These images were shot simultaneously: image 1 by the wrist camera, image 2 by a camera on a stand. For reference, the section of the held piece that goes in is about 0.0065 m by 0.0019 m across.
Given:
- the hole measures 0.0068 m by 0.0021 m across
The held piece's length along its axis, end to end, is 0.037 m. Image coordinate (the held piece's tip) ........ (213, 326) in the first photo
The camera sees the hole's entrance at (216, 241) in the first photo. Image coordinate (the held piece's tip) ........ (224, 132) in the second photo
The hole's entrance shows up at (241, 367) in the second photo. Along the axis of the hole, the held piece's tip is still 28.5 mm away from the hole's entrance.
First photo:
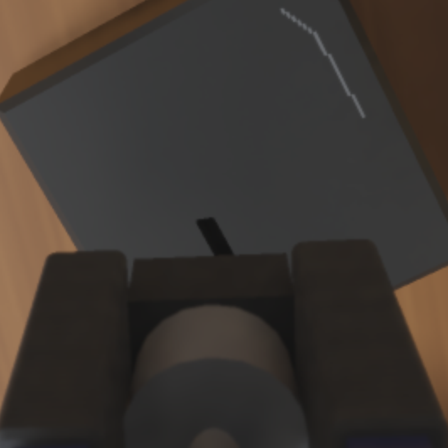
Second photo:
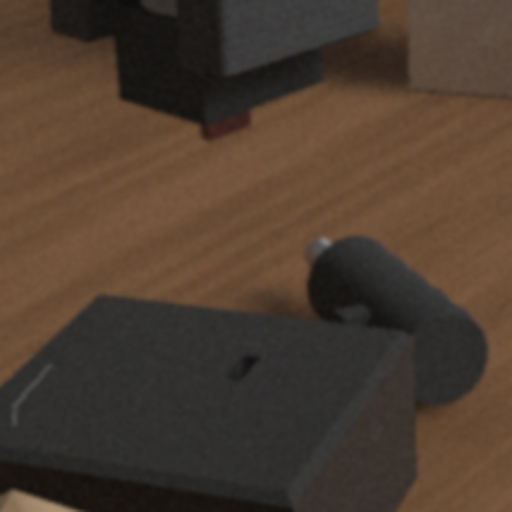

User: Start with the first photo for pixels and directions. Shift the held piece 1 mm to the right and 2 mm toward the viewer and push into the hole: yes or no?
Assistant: No. That move goes the wrong way. Roll the held piece 25° anticlockwise, as seen from its back end. Shift the held piece 1 mm to the right and 2 mm away from the viewer. Then guide it straight in.

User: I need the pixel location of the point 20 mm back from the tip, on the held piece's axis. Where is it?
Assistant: (214, 418)

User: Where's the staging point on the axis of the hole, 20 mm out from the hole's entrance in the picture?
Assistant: (220, 307)

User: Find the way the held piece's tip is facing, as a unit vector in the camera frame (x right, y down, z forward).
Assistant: [0.09, -0.34, 0.94]

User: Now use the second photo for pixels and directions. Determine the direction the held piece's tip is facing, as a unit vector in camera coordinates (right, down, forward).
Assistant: [0.08, 0.96, 0.27]

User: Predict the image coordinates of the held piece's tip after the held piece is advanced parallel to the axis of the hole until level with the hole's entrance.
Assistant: (237, 374)

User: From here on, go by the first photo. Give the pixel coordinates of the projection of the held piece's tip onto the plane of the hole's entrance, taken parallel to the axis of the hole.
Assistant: (208, 228)
